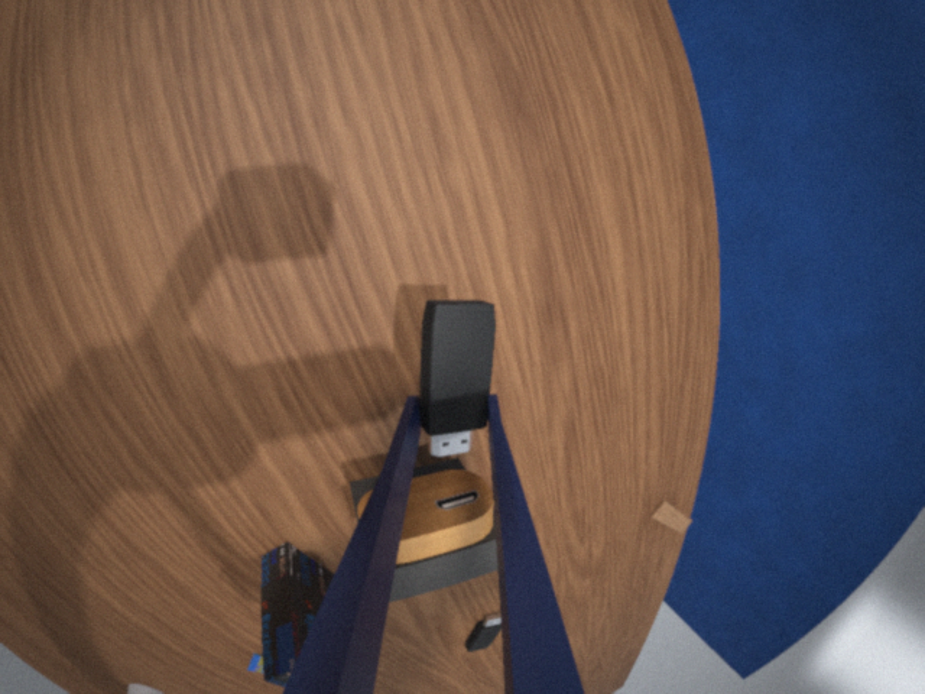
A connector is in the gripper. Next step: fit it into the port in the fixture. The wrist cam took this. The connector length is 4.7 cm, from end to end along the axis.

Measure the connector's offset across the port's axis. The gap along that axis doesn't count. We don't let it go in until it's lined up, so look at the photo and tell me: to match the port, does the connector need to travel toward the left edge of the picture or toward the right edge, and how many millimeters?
Toward the right edge, 1.2 mm

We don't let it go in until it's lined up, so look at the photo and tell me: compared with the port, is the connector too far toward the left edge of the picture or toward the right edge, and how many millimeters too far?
Toward the left edge, 1.2 mm

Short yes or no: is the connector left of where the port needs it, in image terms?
Yes

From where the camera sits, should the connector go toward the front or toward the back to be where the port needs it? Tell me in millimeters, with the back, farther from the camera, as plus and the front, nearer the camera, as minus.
-3.3 mm

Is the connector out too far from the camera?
Yes

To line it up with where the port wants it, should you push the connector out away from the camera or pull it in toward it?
Pull in

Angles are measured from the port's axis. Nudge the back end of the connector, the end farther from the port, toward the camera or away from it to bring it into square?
Toward the camera

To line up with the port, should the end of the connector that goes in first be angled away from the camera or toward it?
away

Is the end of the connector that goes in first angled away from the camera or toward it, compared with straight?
toward

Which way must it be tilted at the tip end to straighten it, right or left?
right

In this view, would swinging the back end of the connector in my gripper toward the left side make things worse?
No
